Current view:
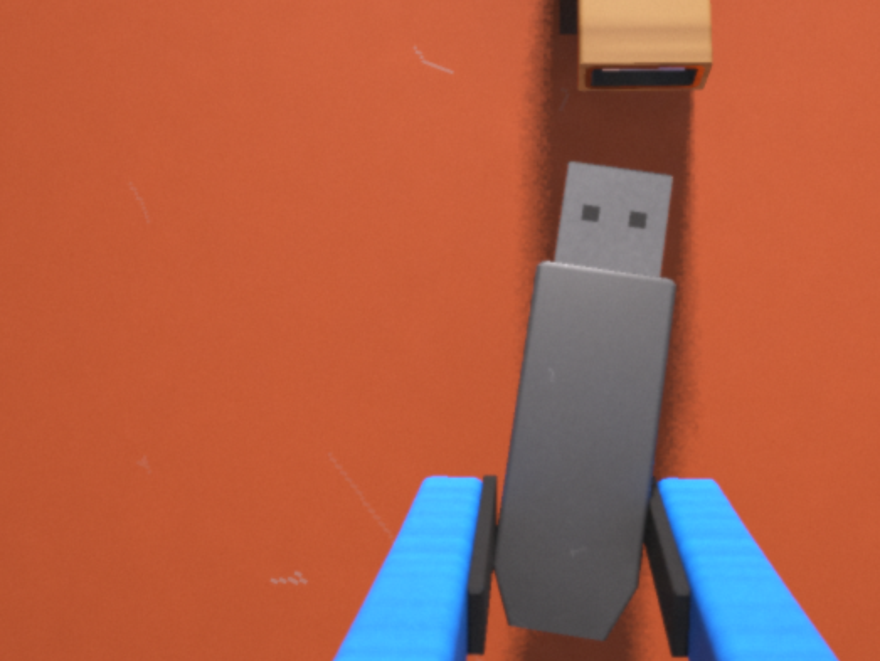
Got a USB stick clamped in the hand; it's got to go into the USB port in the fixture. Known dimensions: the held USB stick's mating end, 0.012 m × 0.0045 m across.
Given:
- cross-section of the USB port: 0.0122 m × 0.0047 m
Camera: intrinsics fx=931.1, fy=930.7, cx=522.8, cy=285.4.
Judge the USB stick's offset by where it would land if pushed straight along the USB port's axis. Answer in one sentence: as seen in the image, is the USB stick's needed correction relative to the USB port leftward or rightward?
Its needed correction is rightward.
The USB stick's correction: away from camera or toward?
Away from the camera.
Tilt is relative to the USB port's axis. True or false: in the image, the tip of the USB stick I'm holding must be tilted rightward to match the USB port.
False
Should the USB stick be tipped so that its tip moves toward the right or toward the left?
Its tip should move toward the left.
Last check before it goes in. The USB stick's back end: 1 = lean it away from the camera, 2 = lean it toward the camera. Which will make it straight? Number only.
2
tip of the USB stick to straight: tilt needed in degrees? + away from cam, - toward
+3°
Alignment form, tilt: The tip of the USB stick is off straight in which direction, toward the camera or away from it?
The tip is off straight by 3° toward the camera.
